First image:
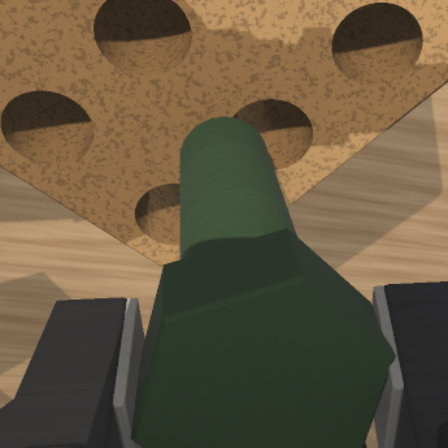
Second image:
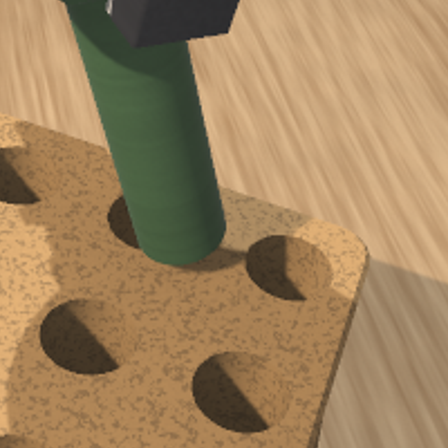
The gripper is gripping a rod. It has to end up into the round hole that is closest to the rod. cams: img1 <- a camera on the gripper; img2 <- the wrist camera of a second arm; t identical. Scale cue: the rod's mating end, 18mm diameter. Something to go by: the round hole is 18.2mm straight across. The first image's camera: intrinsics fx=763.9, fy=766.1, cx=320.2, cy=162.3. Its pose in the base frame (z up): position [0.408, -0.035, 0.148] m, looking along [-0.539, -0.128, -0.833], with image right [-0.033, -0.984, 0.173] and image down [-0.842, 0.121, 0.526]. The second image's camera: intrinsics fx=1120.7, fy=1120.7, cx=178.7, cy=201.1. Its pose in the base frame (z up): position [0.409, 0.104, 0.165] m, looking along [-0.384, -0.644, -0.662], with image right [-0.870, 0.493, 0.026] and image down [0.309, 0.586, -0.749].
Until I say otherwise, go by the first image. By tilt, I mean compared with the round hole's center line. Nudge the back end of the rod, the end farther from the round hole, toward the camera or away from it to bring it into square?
Away from it

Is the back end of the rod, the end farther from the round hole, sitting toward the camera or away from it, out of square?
Toward the camera

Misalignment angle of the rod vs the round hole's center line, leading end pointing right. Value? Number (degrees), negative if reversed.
-4

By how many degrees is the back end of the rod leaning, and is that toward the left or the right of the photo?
4°, toward the right.

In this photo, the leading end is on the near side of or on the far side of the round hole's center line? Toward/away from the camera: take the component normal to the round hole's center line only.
far side

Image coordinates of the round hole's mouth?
[270, 136]

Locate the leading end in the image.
[223, 155]

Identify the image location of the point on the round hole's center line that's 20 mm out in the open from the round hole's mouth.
[274, 195]

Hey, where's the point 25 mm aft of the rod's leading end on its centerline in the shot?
[231, 201]

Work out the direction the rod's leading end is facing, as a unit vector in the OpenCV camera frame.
[-0.17, -0.33, 0.93]

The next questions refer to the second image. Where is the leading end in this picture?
[183, 236]

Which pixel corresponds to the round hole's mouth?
[151, 220]

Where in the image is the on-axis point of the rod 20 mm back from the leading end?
[165, 167]

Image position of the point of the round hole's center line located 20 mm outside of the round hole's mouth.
[163, 147]

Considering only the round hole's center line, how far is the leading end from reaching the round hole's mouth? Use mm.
3.9 mm

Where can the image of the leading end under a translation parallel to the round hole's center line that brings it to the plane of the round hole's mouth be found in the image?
[180, 250]

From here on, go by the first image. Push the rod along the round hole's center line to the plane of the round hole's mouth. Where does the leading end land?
[223, 144]

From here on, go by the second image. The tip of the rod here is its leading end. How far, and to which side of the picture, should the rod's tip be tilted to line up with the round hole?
17° to the left

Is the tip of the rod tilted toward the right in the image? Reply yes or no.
yes

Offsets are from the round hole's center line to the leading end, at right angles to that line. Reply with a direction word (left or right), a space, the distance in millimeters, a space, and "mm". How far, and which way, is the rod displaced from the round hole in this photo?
right 7.0 mm

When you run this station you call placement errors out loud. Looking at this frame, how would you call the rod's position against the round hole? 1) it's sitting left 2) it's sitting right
2
